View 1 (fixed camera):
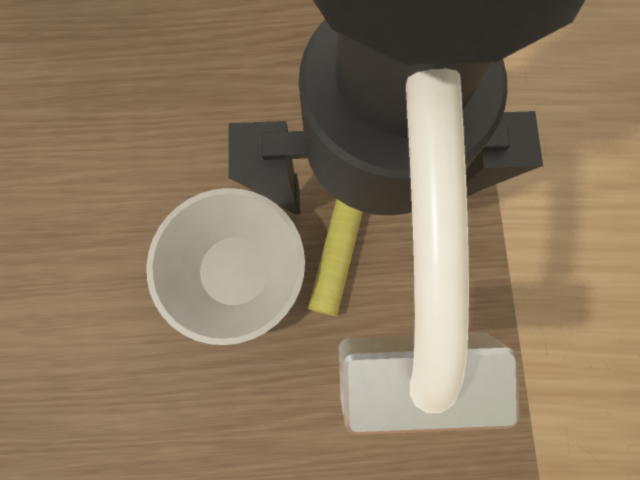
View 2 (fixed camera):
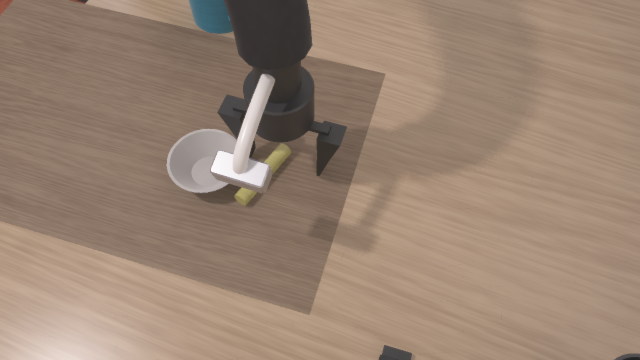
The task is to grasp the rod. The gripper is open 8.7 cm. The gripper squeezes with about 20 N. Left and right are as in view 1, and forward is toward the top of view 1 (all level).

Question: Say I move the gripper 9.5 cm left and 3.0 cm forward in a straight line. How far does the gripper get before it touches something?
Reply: About 0.4 cm
